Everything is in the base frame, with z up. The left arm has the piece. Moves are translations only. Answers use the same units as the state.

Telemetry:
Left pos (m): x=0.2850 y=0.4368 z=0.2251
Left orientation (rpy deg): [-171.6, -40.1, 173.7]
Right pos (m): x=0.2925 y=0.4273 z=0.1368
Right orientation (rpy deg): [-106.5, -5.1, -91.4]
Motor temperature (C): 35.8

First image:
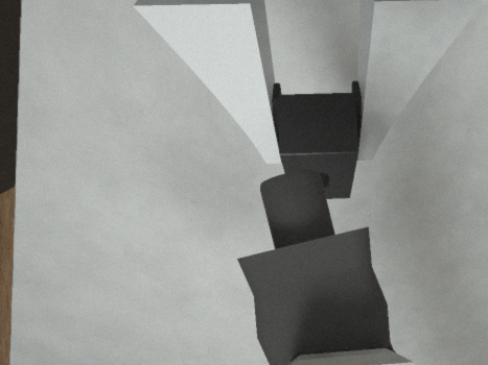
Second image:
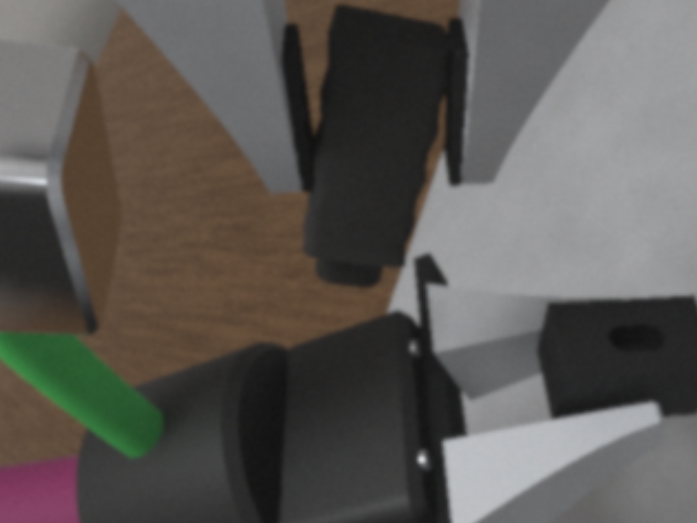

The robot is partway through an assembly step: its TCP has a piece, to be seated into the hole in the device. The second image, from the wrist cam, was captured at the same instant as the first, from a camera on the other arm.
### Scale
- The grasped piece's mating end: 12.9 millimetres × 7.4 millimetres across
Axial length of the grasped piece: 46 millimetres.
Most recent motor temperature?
35.8 C
